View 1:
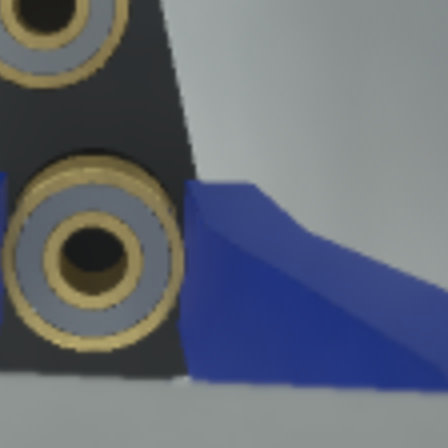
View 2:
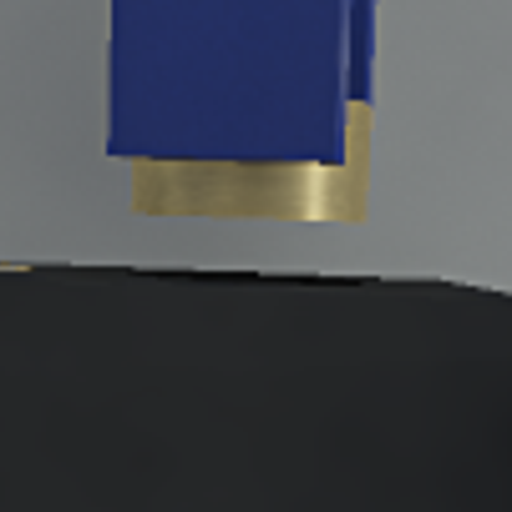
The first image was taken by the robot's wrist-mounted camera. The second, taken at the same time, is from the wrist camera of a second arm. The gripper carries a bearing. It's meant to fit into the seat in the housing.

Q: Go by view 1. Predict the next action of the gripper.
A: It's lined up and straight, so slide it straight in.
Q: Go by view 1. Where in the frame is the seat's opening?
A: [93, 231]
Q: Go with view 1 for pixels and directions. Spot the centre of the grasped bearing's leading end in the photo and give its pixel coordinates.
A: [93, 240]
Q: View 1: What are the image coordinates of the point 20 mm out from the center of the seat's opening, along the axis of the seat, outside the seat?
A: [92, 264]
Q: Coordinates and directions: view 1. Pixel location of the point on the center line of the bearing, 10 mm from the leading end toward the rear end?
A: [92, 257]
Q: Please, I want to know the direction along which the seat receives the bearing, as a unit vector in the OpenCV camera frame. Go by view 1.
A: [0.03, -0.10, 0.99]
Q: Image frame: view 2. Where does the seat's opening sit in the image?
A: [245, 277]
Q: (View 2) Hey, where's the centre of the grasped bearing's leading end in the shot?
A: [247, 218]
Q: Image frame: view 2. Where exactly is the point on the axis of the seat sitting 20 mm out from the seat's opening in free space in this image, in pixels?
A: [253, 84]
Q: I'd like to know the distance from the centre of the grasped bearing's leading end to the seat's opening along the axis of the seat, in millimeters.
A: 6.2
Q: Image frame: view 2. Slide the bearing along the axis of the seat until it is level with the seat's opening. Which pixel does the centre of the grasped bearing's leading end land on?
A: [244, 277]
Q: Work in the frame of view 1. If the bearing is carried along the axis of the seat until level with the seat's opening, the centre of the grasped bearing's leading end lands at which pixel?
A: [94, 231]
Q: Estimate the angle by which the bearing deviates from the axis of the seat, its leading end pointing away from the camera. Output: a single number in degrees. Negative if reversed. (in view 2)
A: 0
